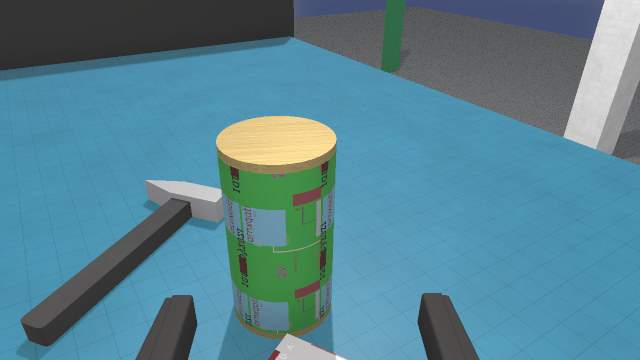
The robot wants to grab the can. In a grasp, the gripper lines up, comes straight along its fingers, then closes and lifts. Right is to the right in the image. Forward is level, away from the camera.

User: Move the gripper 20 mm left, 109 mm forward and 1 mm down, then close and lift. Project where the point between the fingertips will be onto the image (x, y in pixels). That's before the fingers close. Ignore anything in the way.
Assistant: (276, 162)

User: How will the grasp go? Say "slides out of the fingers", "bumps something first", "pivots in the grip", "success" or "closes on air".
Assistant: success
